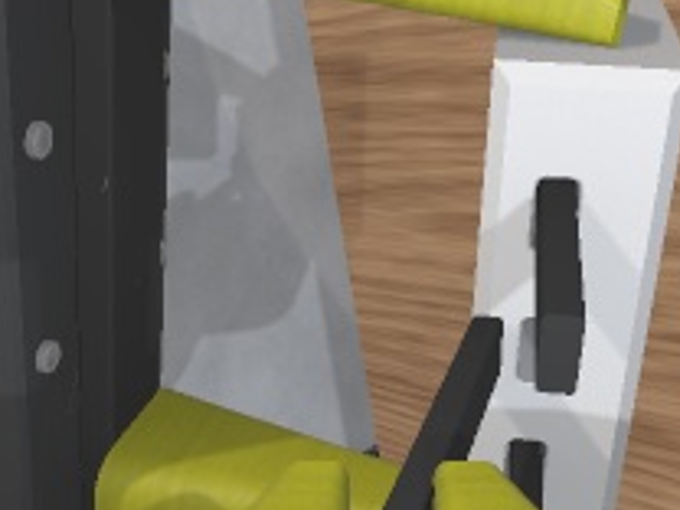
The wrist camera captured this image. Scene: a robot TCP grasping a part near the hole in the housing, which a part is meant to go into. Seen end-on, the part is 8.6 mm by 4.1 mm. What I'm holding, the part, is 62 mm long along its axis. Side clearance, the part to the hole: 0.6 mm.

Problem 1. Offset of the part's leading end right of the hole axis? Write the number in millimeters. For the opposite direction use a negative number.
-6.9
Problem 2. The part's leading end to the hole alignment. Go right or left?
Right
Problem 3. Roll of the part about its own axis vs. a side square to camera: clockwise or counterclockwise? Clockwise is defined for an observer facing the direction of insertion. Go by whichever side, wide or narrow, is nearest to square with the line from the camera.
Counterclockwise
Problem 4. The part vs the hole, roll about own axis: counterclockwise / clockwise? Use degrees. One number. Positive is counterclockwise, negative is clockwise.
2
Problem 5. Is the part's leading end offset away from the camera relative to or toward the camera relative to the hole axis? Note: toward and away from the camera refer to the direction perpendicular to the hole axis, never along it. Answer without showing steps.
Toward
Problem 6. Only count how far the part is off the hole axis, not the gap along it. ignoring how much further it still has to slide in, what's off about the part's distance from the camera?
it's too close
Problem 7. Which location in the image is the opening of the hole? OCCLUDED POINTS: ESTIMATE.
[538, 352]
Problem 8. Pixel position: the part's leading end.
[486, 345]
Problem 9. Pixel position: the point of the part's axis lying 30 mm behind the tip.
[433, 471]
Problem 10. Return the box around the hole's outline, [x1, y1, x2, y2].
[515, 318, 563, 386]
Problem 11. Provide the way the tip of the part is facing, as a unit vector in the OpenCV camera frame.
[0.29, -0.49, 0.83]
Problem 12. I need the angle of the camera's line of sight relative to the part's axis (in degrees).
30 deg
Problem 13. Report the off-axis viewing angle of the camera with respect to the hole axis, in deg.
29 deg
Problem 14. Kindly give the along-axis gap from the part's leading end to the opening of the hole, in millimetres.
1.1 mm
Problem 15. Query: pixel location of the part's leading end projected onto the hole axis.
[538, 356]
